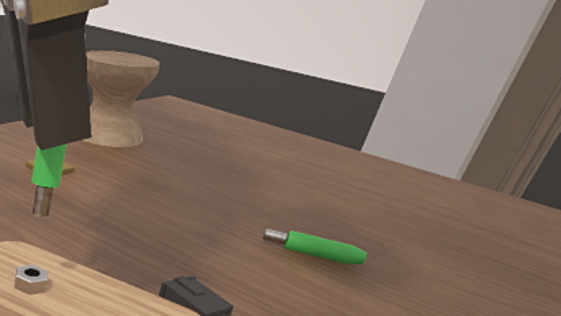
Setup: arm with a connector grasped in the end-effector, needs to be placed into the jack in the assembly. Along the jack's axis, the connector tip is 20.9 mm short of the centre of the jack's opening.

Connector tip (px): (40, 216)
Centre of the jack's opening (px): (32, 272)
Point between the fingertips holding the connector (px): (55, 128)
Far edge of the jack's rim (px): (32, 268)
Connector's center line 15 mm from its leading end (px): (47, 171)
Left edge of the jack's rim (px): (23, 271)
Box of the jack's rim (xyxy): [23, 268, 40, 276]
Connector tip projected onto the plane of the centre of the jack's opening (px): (32, 270)

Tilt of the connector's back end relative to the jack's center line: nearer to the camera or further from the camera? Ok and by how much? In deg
8.6° further

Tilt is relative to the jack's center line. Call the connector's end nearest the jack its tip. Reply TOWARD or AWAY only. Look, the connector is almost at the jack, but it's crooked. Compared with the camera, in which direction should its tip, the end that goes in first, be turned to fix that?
AWAY
